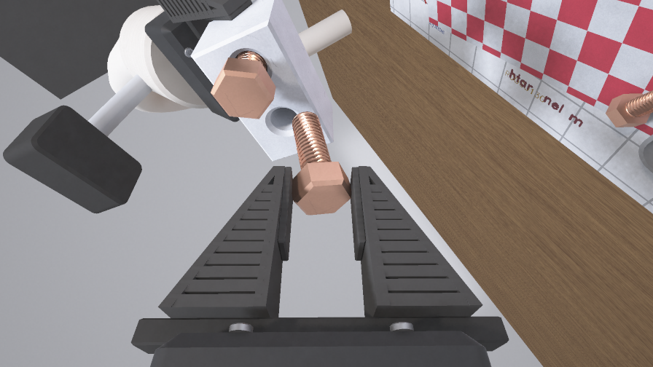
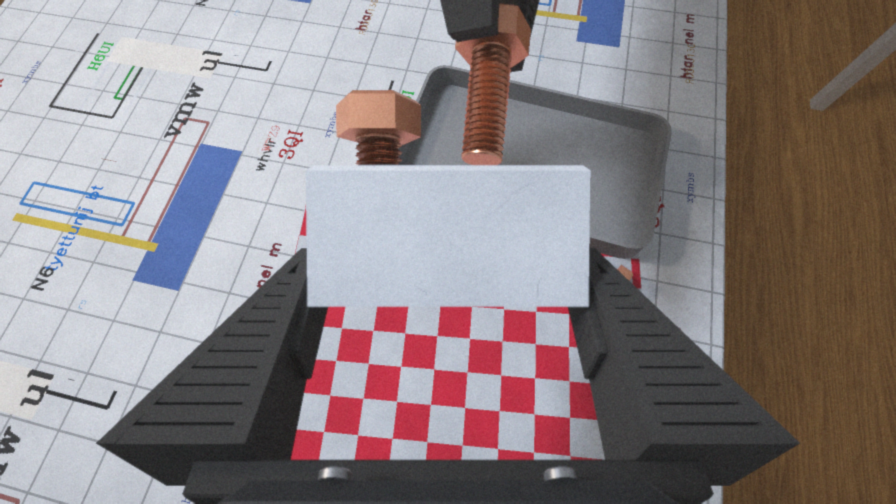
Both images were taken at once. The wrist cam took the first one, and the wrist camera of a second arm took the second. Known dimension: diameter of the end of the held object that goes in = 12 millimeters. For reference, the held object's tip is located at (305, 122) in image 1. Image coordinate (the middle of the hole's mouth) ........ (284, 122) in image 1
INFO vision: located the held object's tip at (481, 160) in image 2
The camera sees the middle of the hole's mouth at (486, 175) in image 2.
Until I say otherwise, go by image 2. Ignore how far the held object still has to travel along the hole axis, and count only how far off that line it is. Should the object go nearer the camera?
Yes
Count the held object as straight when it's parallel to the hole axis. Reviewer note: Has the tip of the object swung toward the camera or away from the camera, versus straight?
The tip has swung 10° toward the camera.
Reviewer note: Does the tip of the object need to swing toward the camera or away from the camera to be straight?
The tip needs to swing 10° away from the camera.
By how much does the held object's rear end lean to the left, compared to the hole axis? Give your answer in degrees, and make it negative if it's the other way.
-5
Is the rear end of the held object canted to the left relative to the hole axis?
No
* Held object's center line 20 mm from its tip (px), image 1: (313, 155)
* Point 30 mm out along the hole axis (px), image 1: (278, 171)
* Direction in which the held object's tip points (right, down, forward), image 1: [-0.20, -0.76, 0.62]
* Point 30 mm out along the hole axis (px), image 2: (487, 56)
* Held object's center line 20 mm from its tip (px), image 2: (488, 93)
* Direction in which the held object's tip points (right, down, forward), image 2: [-0.10, 0.99, -0.12]
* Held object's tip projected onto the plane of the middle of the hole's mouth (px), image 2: (481, 181)
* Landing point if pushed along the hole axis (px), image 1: (305, 113)
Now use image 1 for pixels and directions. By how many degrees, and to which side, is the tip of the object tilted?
11° to the left
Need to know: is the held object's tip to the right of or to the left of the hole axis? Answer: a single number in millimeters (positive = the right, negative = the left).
+9
